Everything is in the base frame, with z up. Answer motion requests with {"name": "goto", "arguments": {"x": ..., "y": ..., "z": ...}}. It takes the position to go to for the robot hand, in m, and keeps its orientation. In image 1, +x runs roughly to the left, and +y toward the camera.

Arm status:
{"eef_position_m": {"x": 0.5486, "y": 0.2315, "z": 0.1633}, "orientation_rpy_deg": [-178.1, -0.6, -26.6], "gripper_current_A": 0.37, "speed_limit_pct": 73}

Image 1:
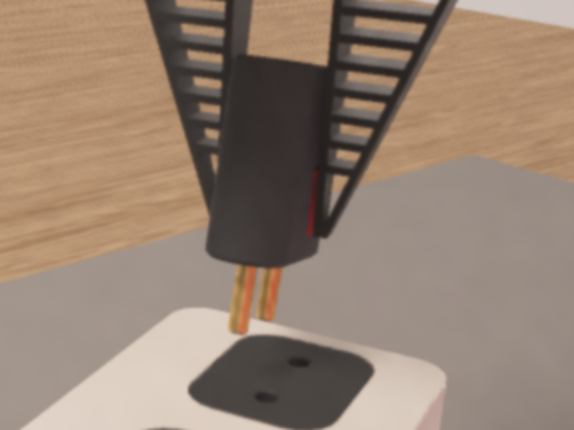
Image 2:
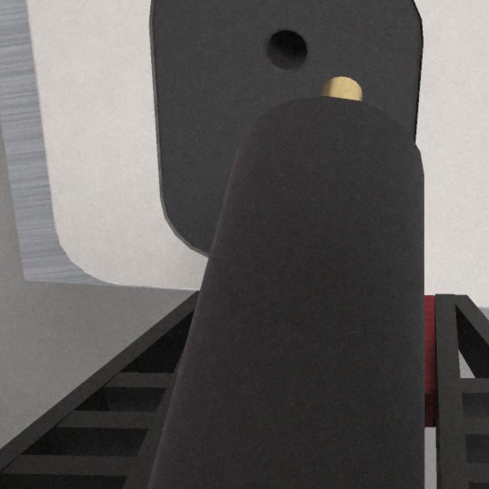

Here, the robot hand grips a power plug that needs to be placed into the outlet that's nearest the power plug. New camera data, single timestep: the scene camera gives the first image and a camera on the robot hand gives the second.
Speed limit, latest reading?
73%
